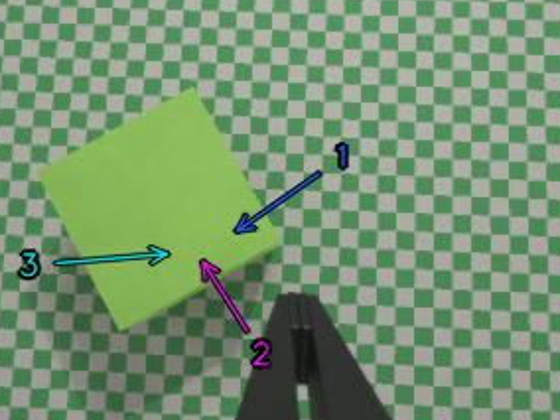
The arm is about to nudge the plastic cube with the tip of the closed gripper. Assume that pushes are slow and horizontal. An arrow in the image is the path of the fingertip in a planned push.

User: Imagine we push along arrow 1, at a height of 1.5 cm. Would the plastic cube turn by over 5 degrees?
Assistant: Yes
